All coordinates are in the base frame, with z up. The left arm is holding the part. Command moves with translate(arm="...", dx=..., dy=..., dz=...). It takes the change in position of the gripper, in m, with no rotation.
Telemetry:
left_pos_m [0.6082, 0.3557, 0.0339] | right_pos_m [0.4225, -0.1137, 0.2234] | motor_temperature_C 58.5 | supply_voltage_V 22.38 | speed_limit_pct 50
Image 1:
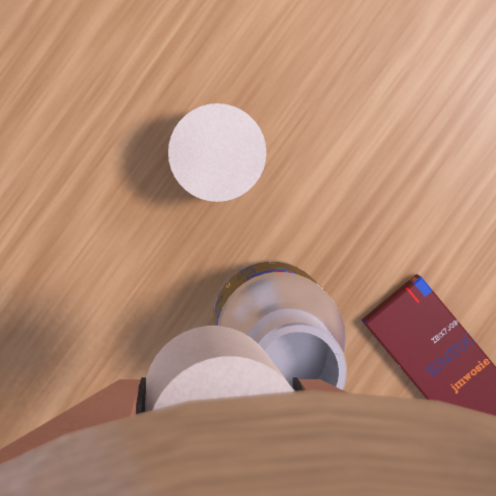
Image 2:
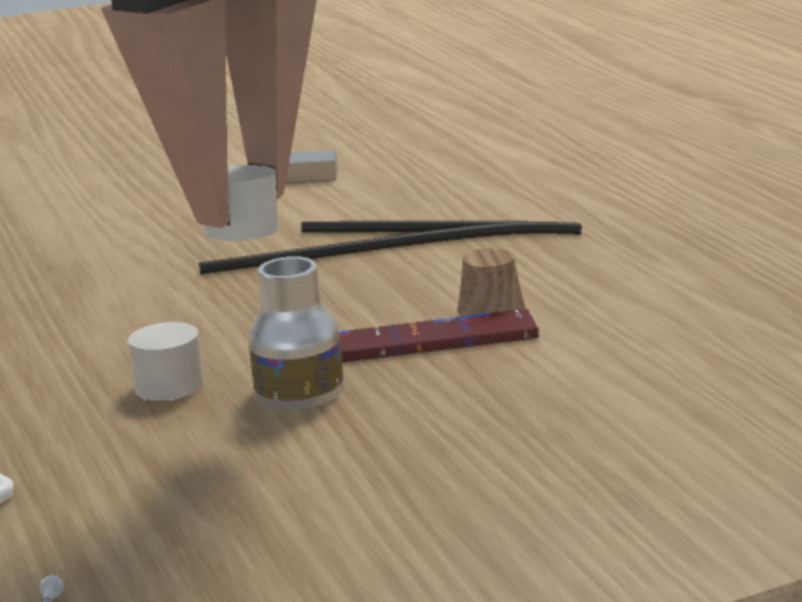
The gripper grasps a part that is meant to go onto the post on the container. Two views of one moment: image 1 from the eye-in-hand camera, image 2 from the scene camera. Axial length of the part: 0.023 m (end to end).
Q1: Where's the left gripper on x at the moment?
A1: 0.6082

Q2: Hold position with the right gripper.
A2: translate(arm="right", dx=0.0000, dy=0.0000, dz=0.0000)
